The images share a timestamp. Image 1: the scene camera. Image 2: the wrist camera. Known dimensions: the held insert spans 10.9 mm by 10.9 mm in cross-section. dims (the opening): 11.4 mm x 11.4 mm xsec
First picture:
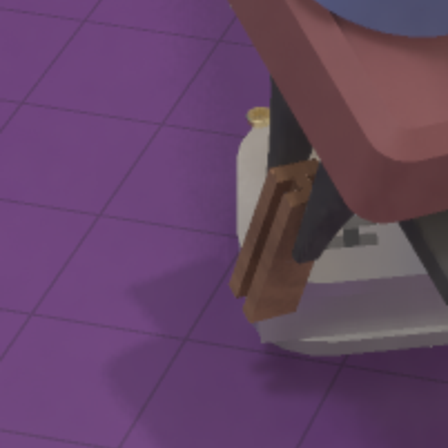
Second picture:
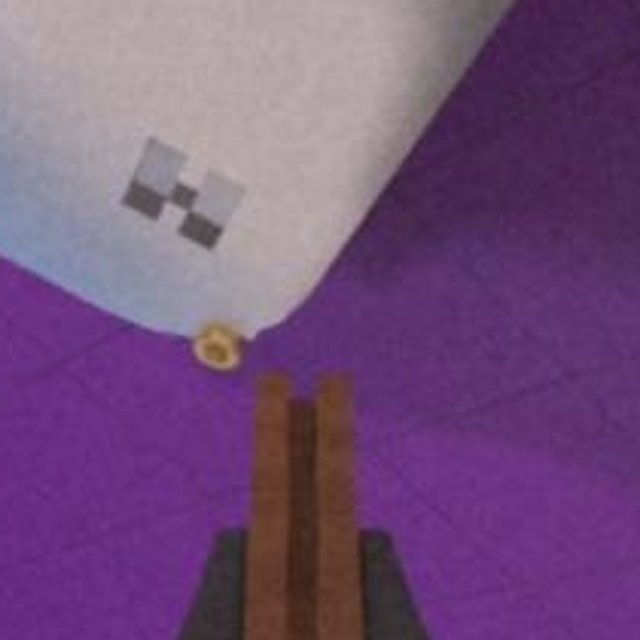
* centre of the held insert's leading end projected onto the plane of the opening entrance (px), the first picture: (262, 308)

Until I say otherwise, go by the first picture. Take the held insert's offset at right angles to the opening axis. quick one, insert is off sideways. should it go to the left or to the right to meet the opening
to the right

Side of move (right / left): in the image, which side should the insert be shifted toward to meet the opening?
Right
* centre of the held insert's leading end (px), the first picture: (261, 299)

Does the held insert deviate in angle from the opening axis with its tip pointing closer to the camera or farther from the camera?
farther

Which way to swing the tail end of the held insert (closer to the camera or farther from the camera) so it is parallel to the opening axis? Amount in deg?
farther, 13°
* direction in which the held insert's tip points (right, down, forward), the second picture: [0.07, -0.60, 0.79]

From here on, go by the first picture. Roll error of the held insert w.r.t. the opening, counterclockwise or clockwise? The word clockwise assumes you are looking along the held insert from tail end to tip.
counterclockwise

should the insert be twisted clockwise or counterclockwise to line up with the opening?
clockwise
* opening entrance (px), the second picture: (182, 195)

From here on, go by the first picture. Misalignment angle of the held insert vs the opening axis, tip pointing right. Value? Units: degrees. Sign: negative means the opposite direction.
-17

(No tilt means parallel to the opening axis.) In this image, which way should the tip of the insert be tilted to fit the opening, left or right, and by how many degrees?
Right, 17 degrees
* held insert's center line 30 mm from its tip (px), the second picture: (302, 602)

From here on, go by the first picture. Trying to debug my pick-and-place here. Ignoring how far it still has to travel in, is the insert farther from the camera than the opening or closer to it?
Closer

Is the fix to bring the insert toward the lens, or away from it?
Away from the lens, 23.3 mm.
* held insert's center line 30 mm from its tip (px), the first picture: (293, 210)
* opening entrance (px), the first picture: (350, 230)
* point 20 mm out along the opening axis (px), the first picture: (344, 159)
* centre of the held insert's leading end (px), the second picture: (302, 407)
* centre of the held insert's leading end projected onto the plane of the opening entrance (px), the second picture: (309, 391)
